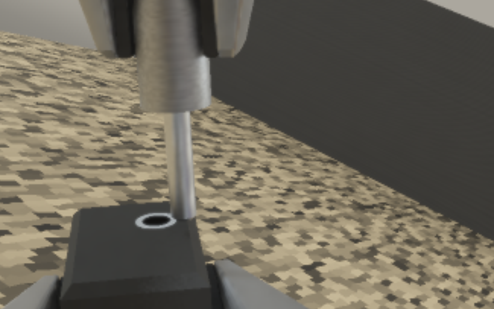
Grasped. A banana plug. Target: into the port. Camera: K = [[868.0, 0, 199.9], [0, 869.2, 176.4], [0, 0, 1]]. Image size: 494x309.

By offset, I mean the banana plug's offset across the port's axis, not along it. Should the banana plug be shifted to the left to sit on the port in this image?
Yes
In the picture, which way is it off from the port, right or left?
right
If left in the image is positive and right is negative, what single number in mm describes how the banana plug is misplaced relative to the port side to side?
-4.4 mm
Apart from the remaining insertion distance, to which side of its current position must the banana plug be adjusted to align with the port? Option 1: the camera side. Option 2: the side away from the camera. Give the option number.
2
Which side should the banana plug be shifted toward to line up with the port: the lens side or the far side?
the far side
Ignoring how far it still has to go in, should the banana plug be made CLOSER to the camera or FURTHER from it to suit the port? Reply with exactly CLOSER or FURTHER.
FURTHER
